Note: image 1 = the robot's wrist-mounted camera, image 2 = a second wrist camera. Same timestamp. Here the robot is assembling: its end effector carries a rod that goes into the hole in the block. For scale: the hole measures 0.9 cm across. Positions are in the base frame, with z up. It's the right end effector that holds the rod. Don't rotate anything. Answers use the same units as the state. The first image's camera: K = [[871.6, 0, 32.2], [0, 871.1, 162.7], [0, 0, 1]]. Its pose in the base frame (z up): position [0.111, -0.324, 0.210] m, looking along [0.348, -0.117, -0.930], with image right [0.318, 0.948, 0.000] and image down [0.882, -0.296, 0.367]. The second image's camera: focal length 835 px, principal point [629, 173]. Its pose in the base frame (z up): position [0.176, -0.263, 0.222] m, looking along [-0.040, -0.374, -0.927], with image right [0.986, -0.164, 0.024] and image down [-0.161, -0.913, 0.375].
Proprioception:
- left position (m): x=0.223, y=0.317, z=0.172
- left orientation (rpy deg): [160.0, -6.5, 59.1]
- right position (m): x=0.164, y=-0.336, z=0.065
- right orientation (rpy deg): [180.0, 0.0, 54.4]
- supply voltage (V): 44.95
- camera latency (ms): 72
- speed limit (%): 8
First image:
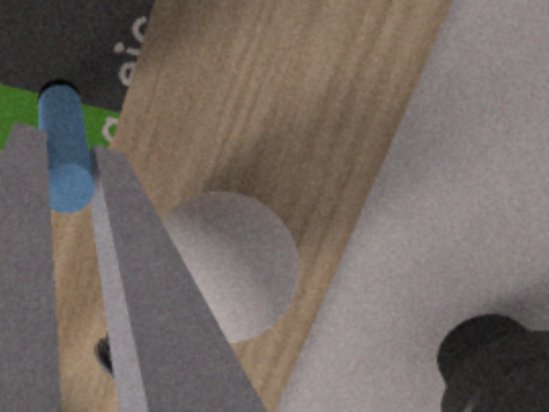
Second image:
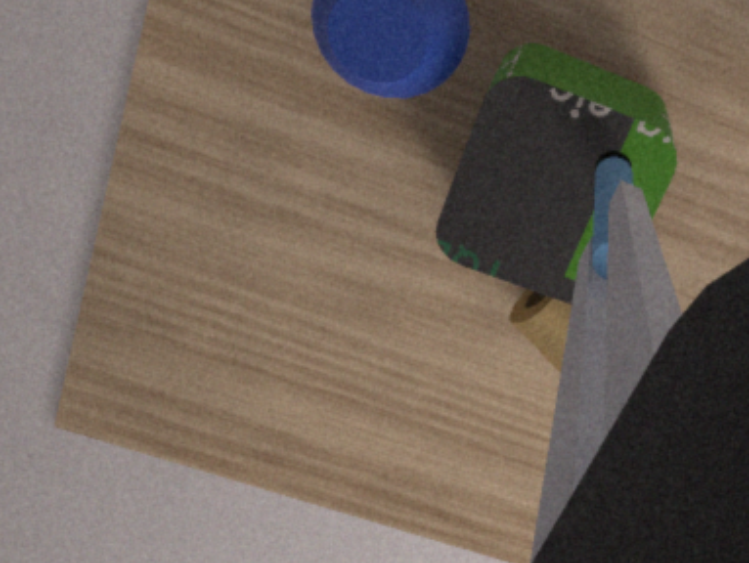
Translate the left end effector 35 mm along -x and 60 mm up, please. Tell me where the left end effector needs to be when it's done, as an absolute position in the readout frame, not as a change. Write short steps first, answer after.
Now at x=0.223, y=0.317, z=0.172
Move by x=-0.035, y=0.000, z=0.060
x: 0.223 - 0.035 = 0.188
y: 0.317 + 0.000 = 0.317
z: 0.172 + 0.060 = 0.232
Final answer: x=0.188, y=0.317, z=0.232
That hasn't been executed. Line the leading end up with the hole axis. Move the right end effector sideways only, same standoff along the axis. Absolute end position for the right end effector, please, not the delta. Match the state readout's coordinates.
x=0.164, y=-0.336, z=0.065
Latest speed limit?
8%
